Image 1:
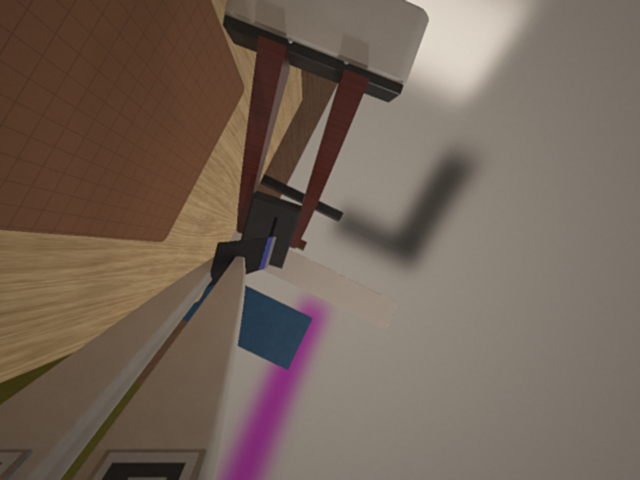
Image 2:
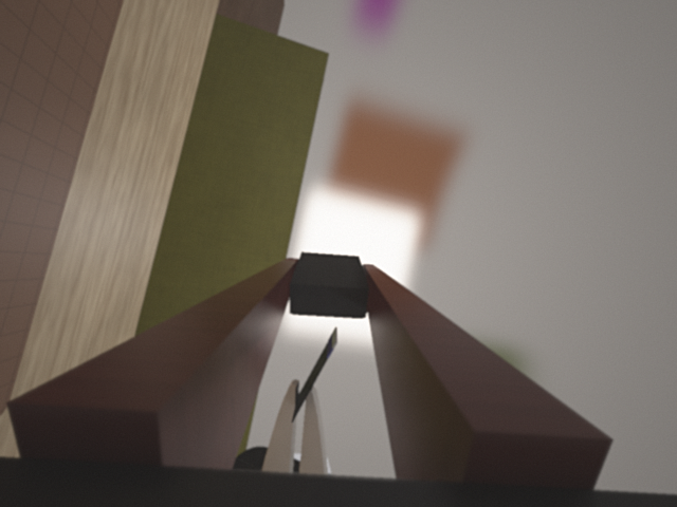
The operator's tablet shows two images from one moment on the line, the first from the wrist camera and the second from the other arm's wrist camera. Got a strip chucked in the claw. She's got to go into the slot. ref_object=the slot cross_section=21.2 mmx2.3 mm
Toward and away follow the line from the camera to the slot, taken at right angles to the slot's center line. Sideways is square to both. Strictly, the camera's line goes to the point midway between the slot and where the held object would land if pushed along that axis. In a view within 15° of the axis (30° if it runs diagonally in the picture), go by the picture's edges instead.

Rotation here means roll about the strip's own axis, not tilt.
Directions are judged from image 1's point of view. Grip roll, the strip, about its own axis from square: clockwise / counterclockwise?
clockwise
